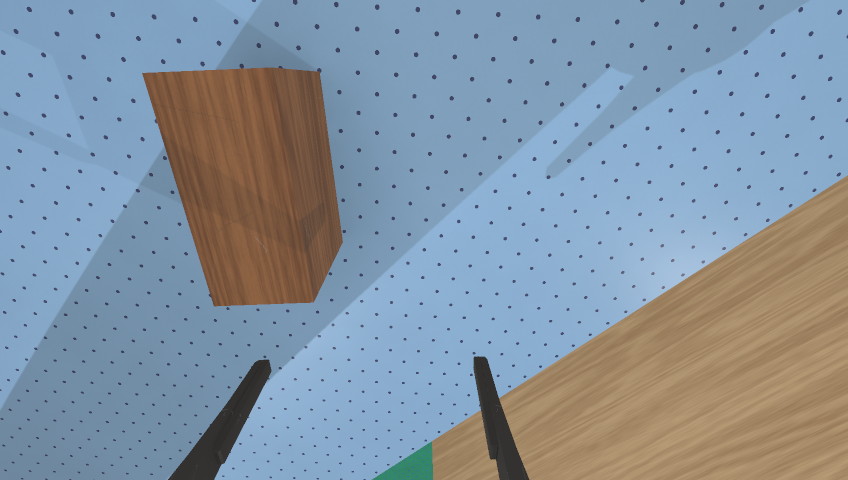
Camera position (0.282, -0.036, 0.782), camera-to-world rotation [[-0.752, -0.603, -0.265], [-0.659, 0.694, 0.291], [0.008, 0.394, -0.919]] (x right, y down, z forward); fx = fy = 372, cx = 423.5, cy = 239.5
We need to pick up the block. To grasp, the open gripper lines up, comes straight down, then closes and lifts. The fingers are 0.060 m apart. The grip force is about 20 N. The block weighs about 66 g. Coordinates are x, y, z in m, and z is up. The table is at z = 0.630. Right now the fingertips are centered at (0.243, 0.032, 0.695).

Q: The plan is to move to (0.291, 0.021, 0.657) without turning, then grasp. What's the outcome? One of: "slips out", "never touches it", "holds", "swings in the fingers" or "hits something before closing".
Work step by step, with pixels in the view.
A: Open fingertips: (208, 197) and (380, 194)
Their height above the table: 0.027 m
Way in: clear.
The fingers overlap it by 0.023 m from their tips.
Width at the pads: 0.032 m
Once gripped, the pads press on it head-on.
Weight: about 66 g
Center of mass: (270, 181), 0.005 m horizontally from the middle of where it's gripped
The pads can hold that.
Answer: holds

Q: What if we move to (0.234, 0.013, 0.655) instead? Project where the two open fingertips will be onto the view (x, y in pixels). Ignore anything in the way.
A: (355, 274) and (509, 272)

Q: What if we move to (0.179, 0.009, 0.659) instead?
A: (465, 350) and (610, 347)

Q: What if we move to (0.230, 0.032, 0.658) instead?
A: (333, 316) and (484, 313)
